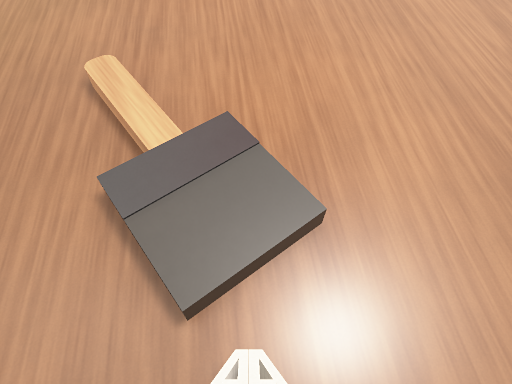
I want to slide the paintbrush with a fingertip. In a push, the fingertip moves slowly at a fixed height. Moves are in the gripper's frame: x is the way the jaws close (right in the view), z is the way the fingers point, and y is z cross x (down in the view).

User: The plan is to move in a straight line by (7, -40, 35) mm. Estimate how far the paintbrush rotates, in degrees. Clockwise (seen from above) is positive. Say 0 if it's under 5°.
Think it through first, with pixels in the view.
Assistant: The push goes from (248, 361) to (265, 222).
In the view, it goes mostly up.
The center of mass is at (182, 167).
The push's line passes right of the center of mass.
Pushing up, right of the center of mass, turns it counterclockwise.
Answer: -11
